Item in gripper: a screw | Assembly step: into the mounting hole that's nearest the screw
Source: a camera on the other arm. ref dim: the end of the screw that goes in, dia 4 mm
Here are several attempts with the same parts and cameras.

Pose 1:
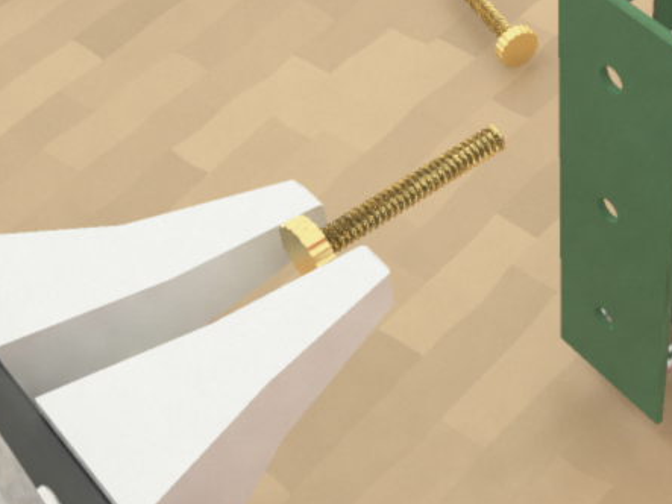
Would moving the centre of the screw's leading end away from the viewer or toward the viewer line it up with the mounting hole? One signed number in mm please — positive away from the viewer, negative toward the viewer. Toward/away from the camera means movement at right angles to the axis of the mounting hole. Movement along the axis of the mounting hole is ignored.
0.8

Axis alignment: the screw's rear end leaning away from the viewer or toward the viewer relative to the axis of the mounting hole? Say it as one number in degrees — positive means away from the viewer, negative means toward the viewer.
1

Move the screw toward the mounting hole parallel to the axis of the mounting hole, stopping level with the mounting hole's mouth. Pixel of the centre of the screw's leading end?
(606, 67)

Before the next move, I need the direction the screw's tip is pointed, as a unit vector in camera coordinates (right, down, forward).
[0.76, -0.50, 0.41]

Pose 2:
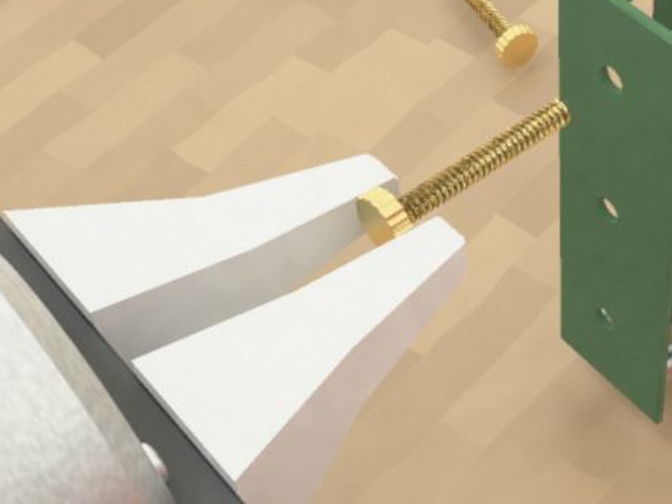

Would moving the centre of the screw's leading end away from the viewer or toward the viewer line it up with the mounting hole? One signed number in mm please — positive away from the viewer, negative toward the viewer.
0.0

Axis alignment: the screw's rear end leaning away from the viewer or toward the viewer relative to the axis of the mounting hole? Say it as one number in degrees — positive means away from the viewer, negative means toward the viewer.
0

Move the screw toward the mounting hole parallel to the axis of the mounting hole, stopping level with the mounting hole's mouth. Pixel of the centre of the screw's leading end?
(610, 80)

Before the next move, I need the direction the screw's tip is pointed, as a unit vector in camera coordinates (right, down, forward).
[0.75, -0.51, 0.42]

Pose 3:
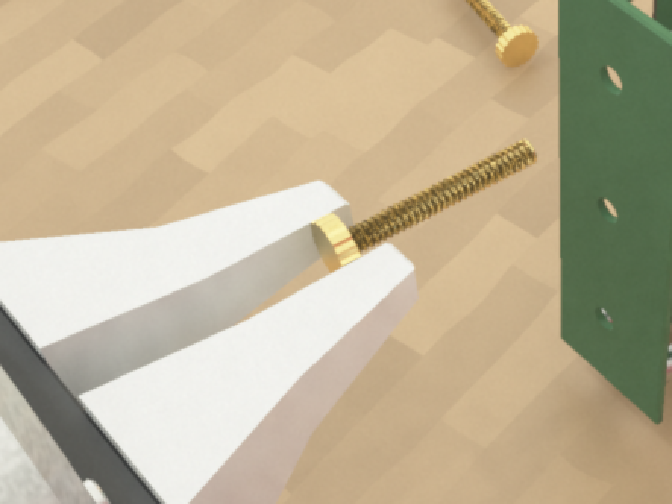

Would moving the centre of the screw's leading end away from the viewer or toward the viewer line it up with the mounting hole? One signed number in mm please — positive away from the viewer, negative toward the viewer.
-2.9

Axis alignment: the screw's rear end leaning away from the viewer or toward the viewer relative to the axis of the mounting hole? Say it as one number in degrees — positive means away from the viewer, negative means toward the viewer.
4

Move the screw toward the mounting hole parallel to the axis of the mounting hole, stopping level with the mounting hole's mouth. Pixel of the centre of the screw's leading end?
(610, 99)

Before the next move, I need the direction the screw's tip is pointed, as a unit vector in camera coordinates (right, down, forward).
[0.83, -0.44, 0.35]

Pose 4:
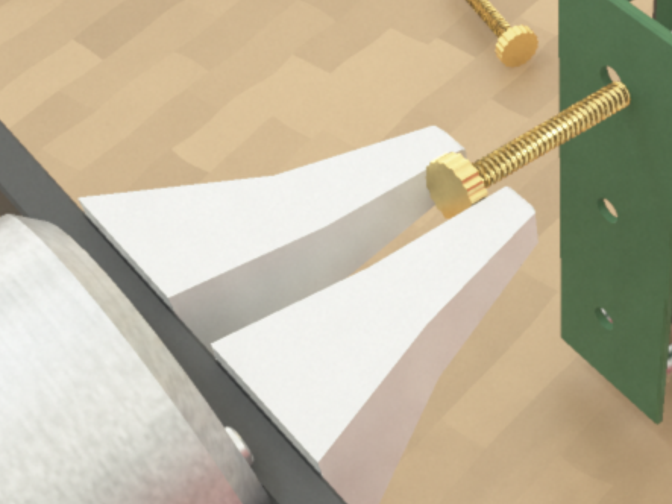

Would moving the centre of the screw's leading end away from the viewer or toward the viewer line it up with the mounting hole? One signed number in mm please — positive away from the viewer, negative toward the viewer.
1.7

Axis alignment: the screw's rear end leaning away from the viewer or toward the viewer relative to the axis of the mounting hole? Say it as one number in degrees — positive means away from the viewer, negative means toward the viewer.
-6

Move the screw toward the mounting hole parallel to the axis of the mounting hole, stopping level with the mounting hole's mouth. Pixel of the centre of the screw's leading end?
(624, 91)

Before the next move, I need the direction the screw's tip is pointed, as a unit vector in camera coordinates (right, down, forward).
[0.73, -0.46, 0.51]

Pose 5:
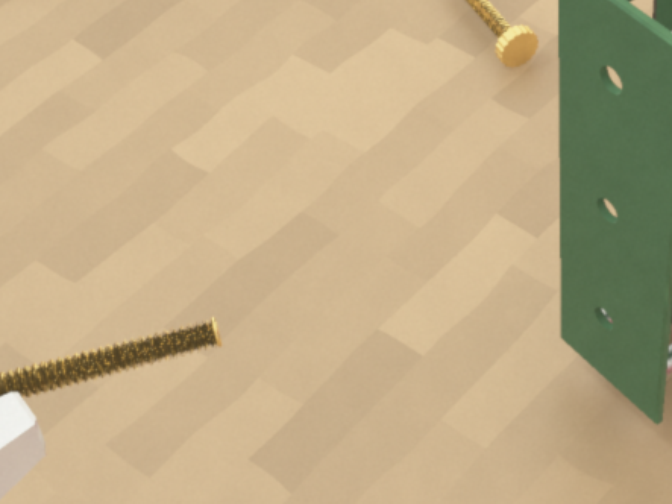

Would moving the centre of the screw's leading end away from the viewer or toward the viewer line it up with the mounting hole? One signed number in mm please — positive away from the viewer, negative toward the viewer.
0.1

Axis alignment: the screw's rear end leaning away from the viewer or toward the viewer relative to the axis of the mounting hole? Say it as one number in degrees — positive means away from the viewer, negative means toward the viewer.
15

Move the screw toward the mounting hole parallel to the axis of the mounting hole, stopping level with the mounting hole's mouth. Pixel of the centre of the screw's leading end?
(612, 81)

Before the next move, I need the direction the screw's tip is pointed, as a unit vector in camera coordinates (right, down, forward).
[0.95, -0.25, 0.19]

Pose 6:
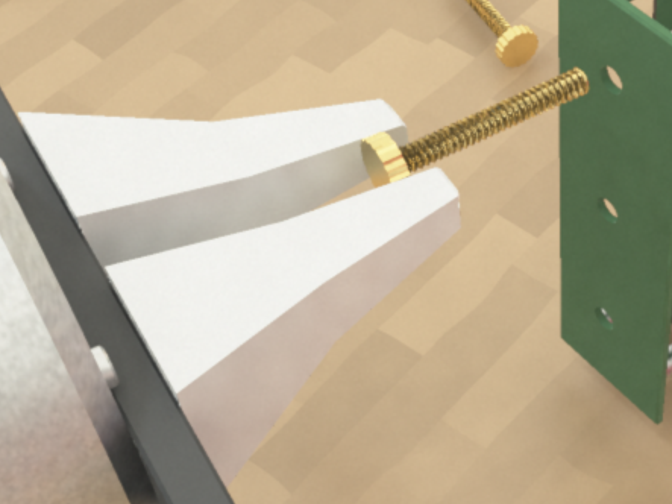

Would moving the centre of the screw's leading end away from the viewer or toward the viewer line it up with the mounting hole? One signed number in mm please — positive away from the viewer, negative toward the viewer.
2.7

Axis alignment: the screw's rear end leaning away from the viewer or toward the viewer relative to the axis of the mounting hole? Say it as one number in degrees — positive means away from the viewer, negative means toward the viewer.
6

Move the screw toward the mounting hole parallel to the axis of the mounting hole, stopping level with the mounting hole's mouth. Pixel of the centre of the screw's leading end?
(611, 61)

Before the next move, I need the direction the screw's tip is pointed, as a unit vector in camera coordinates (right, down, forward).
[0.85, -0.42, 0.33]

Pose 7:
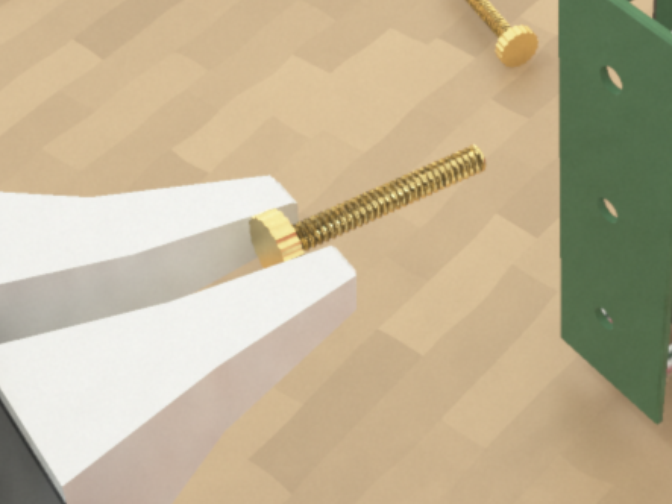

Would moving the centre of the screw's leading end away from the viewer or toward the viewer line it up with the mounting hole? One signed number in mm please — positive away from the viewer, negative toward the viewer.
0.8

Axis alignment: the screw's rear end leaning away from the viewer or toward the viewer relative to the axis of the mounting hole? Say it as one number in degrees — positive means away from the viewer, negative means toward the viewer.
-3

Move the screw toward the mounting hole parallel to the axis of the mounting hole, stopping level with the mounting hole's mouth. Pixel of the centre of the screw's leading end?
(610, 74)

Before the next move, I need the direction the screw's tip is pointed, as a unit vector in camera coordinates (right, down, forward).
[0.79, -0.39, 0.47]

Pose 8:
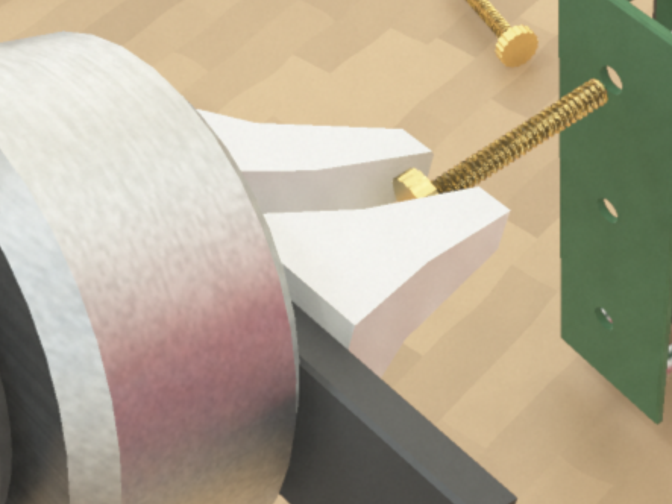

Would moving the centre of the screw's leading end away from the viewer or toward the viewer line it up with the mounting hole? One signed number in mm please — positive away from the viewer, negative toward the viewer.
2.5

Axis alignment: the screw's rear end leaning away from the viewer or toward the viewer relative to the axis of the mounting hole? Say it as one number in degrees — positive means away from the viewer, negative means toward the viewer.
5

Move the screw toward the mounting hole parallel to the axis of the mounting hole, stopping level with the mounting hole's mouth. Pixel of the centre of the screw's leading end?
(619, 77)

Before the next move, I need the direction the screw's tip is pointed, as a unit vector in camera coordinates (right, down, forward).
[0.78, -0.52, 0.34]
